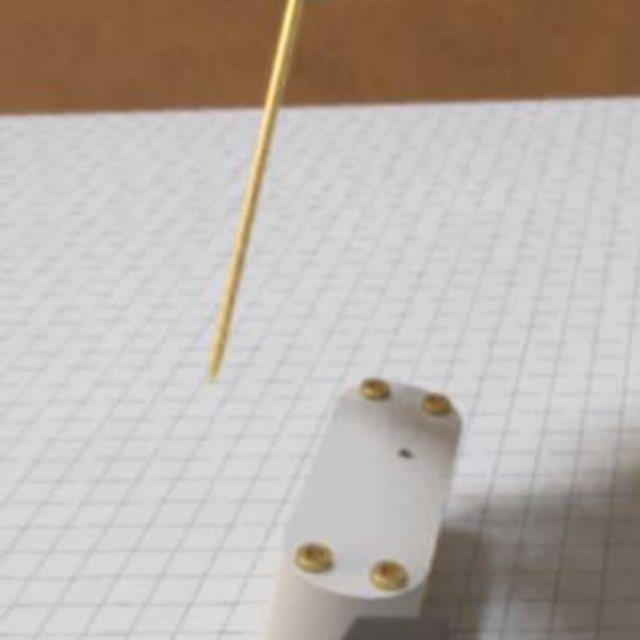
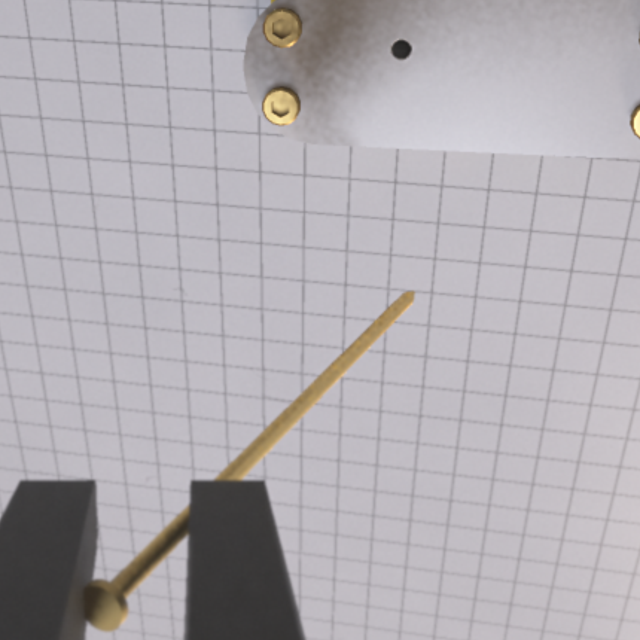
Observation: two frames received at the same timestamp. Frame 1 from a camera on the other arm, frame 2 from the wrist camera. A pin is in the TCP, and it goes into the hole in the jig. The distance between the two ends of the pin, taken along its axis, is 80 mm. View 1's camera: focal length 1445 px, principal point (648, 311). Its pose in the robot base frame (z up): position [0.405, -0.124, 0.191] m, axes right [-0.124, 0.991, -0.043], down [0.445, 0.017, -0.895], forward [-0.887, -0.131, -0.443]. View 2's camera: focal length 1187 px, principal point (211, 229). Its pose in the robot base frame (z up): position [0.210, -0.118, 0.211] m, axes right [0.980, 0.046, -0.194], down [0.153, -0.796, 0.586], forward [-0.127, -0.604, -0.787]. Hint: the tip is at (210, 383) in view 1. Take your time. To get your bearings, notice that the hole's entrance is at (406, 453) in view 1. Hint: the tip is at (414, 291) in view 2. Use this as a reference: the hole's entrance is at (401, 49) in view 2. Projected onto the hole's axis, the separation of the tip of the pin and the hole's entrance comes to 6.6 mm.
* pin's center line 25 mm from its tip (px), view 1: (244, 231)
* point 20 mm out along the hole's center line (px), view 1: (431, 350)
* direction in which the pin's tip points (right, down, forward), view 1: [-0.26, 0.95, 0.17]
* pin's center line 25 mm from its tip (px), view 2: (347, 359)
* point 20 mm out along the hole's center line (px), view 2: (391, 77)
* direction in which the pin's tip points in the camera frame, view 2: [0.46, -0.28, 0.84]
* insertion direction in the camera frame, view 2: [0.21, -0.31, 0.93]
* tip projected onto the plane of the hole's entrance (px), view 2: (416, 275)
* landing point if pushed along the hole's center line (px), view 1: (205, 418)

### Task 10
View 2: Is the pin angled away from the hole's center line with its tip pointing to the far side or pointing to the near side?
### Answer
near side

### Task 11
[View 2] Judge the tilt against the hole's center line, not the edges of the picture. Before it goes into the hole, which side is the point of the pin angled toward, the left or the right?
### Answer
It's angled toward the right.

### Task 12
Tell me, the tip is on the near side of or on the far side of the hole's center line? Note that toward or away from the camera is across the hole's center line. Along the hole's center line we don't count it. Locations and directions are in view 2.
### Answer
far side

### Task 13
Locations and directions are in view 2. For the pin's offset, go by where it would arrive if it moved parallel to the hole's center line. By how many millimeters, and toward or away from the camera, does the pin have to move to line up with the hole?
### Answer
31.4 mm toward the camera.

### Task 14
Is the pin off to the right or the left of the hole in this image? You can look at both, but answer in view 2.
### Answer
The right

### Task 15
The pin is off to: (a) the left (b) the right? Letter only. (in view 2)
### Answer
b

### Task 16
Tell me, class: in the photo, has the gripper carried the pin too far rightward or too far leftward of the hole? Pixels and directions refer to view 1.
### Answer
It has carried it too far leftward.

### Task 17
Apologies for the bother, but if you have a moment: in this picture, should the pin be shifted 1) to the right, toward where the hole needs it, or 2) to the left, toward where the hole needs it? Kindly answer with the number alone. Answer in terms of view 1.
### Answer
1
